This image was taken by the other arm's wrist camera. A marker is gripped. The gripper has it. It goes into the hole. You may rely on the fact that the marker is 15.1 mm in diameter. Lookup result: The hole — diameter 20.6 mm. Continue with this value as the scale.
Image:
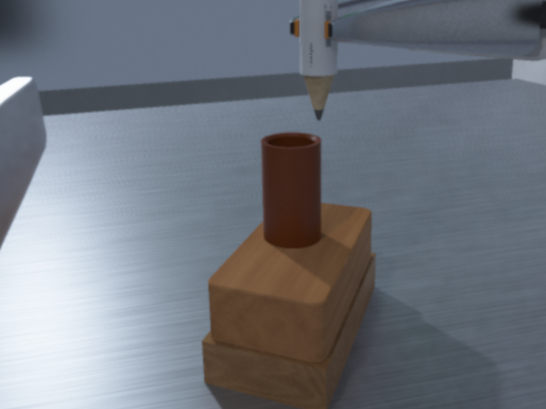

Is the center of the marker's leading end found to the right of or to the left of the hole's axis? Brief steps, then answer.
Leading end at [318, 120], hole at [291, 139]
Gap along the axis ≈ 9.5 mm
Pushed straight in, it lands at [318, 142]
Its miss has a component of 27.8 px to the right
Scale that way ≈ 2.36 px/mm
Offset = 27.8 / 2.36 = 11.8 mm
=> right
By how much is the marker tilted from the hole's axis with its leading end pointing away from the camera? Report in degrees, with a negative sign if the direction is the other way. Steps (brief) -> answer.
If it were straight, the marker would be seen about 76° from end-on
It's seen about 76° from end-on
Its back end leans 76 - 76 = 0°
=> 0
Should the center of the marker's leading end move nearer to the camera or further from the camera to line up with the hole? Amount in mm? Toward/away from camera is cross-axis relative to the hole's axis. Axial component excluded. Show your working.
Leading end at [318, 120], hole at [291, 139]
Gap along the axis ≈ 9.5 mm
Pushed straight in, it lands at [318, 142]
Its miss has a component of 2.4 px nearer to the camera
Scale that way ≈ 0.63 px/mm
Offset = 2.4 / 0.63 = 3.8 mm
=> further, 3.8 mm
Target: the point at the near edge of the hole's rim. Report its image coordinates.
[290, 146]
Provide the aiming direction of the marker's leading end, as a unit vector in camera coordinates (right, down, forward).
[0.04, 0.97, 0.25]
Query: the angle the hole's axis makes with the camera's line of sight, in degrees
74°
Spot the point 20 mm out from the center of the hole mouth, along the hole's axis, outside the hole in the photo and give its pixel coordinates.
[290, 94]
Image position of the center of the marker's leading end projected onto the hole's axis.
[290, 118]
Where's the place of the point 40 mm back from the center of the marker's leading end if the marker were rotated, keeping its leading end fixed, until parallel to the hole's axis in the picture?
[318, 23]
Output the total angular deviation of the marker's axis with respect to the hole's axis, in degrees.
0°
